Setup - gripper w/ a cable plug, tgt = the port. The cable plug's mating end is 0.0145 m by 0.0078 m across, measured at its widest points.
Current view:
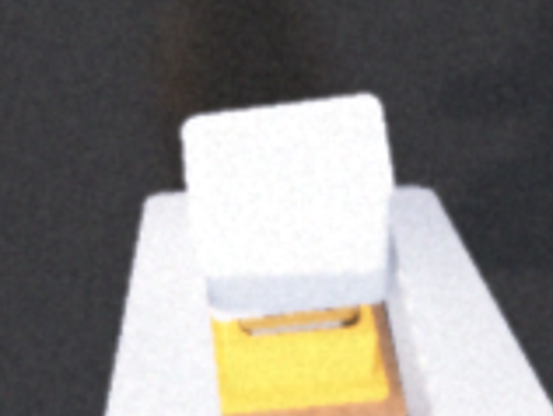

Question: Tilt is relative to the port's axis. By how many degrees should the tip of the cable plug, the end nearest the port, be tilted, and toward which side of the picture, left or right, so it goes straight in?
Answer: 4° to the left

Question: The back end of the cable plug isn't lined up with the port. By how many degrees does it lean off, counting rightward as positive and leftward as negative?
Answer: -4°

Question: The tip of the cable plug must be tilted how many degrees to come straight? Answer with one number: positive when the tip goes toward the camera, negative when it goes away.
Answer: +11°

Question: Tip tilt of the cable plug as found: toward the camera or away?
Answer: As found, the tip is tilted 11° away from the camera.

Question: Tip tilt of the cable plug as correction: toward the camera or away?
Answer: As correction, the tip should be tilted 11° toward the camera.
